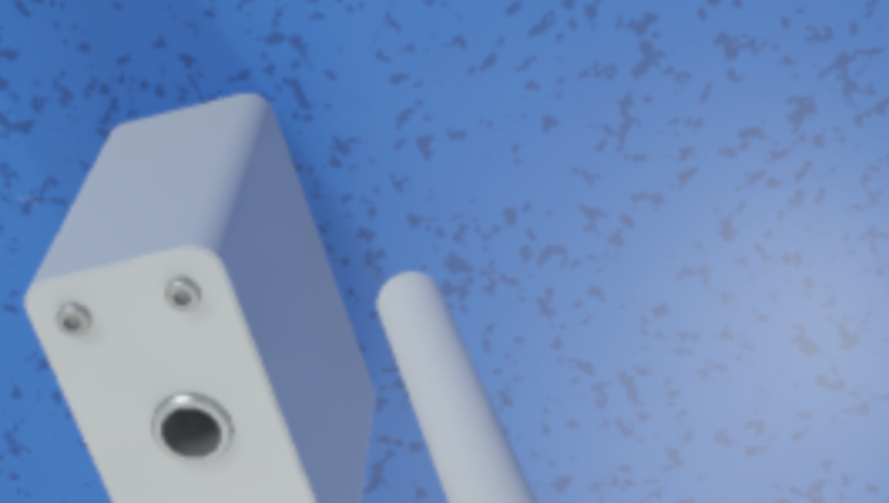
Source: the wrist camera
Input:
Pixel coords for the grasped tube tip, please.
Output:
[409, 301]

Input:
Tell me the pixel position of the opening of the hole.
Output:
[191, 432]

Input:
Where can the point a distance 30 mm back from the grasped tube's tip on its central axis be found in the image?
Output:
[472, 454]

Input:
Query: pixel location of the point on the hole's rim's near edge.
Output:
[195, 407]

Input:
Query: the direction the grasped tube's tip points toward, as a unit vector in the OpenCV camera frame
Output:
[-0.18, -0.34, 0.92]

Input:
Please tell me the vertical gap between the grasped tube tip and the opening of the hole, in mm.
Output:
7.0 mm

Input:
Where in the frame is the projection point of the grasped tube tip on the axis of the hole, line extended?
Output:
[180, 469]

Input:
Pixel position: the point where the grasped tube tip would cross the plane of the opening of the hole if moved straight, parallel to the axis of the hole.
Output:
[413, 268]

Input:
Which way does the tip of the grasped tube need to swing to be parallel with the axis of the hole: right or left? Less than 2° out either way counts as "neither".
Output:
right

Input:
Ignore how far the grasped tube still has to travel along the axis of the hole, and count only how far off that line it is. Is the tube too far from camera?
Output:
No

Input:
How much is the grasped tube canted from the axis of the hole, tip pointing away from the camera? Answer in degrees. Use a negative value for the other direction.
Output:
7

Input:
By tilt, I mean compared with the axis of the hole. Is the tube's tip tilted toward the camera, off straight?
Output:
No.

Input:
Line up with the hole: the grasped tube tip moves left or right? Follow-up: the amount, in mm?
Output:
left, 21.1 mm

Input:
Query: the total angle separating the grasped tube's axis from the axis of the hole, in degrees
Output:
15°
